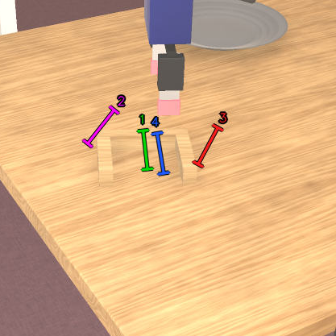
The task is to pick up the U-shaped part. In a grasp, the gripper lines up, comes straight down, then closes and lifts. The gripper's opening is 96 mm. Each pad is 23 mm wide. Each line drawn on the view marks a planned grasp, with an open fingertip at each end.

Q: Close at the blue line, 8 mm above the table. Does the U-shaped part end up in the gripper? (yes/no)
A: yes
